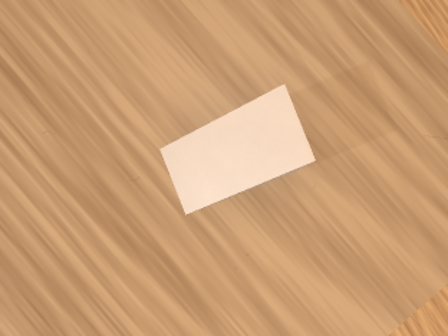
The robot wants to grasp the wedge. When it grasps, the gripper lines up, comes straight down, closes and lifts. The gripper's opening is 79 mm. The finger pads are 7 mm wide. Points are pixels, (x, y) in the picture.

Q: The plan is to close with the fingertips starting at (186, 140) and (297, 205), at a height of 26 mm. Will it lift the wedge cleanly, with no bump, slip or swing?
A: No.
